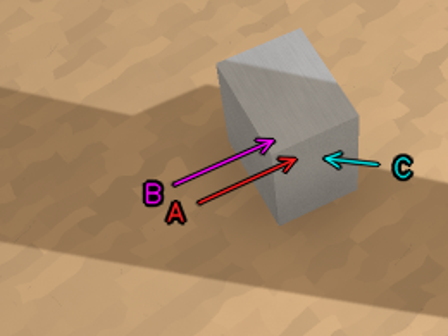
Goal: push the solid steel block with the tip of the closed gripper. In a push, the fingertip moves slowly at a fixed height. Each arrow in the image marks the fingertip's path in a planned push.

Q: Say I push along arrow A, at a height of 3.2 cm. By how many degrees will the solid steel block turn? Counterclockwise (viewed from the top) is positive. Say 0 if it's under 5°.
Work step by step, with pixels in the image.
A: The push goes from (199, 202) to (294, 159).
In the image, it goes mostly right.
The center of mass is at (289, 128). Projected to the push's height, it's at (290, 134).
The push's line passes below the center of mass.
Pushing right, below the center of mass, turns it counterclockwise.
Answer: 20
